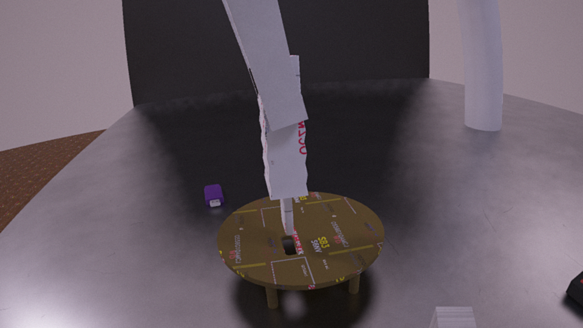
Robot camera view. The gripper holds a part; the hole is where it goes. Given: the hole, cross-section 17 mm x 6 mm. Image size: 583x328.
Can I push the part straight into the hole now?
Yes. It's lined up and straight, so push it straight in.
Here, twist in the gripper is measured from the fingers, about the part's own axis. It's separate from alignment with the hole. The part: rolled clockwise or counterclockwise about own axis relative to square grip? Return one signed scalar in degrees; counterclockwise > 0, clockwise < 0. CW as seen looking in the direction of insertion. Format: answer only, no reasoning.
0
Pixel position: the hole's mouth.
[289, 244]
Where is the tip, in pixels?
[287, 227]
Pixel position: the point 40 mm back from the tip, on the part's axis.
[282, 148]
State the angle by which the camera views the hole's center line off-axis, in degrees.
55°
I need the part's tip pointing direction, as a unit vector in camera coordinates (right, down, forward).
[0.06, 0.93, 0.36]
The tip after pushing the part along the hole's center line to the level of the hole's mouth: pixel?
[289, 244]
